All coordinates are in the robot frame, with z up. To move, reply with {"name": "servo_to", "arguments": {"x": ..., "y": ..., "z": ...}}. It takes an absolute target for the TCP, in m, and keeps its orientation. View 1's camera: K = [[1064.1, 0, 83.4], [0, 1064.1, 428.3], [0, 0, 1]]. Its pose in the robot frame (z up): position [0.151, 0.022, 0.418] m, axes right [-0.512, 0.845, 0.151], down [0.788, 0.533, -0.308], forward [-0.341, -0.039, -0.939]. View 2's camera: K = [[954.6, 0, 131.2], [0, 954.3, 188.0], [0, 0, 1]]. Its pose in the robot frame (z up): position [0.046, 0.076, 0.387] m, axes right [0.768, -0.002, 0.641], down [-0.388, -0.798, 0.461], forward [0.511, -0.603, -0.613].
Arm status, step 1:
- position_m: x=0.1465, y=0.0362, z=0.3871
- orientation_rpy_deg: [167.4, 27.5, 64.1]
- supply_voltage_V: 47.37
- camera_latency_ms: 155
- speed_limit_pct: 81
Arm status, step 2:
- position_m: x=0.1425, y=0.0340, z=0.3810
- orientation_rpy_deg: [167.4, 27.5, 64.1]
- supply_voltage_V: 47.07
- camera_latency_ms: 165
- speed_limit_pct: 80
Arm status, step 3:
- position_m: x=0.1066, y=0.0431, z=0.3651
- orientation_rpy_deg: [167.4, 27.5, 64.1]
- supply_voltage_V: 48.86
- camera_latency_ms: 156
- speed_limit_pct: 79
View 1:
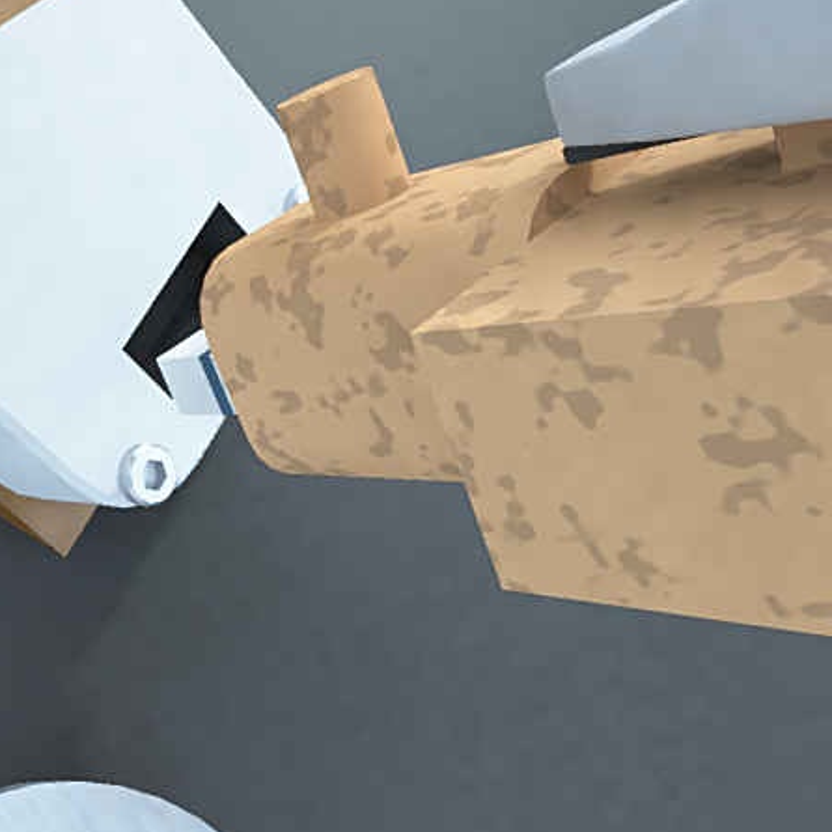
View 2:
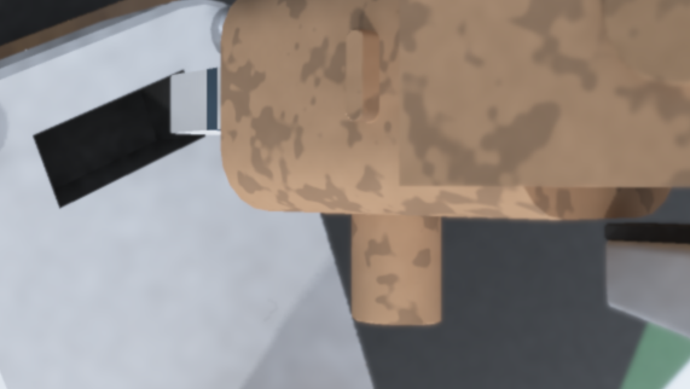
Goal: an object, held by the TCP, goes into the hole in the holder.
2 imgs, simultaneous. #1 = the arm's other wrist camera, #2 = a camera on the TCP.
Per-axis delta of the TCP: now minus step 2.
x=-0.0359, y=0.0091, z=-0.0159
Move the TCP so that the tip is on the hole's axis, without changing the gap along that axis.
{"name": "servo_to", "arguments": {"x": 0.0996, "y": 0.0434, "z": 0.3649}}
